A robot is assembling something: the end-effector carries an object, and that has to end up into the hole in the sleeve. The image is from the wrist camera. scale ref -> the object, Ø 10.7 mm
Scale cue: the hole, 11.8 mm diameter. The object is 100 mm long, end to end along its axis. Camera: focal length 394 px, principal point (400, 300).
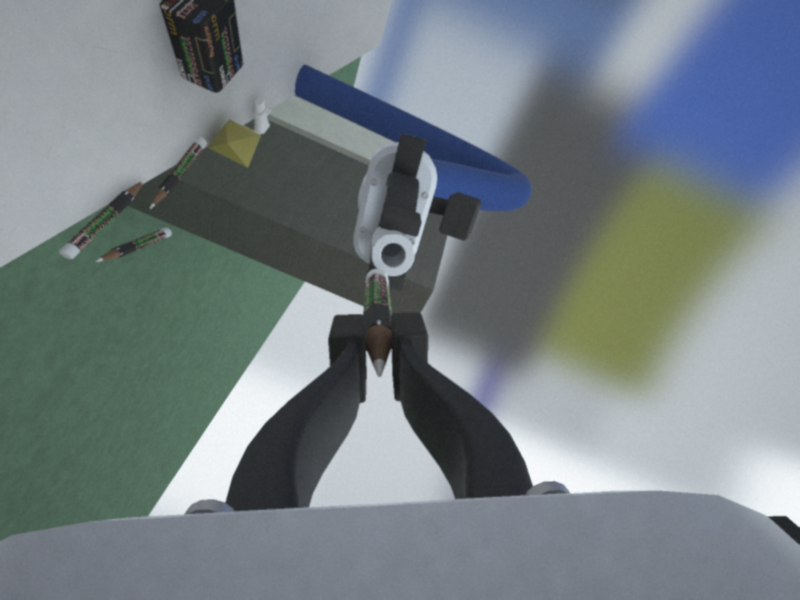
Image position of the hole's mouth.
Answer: (393, 255)
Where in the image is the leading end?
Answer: (377, 279)
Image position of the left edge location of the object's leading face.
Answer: (368, 279)
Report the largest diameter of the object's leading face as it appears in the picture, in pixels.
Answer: 18 px
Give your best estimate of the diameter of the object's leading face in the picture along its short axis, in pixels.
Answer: 17 px
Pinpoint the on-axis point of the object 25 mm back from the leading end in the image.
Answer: (377, 292)
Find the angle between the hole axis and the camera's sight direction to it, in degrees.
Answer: 10 deg
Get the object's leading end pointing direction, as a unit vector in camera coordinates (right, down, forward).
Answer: [-0.06, -0.28, 0.96]
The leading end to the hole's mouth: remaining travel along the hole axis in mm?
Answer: Can't tell exactly when looking along the axis: roughly 0 to 5 mm. A look from the side would help.
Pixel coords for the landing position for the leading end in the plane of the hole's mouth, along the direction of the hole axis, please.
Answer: (376, 278)
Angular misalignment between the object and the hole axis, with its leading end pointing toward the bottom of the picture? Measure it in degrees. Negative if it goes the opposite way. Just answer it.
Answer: 0
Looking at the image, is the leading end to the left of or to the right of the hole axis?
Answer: left
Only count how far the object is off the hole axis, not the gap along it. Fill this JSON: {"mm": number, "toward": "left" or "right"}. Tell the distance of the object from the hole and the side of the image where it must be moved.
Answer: {"mm": 8.0, "toward": "right"}
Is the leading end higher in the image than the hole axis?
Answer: no
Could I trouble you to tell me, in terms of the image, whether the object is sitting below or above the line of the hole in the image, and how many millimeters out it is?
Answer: Below, 11.3 mm
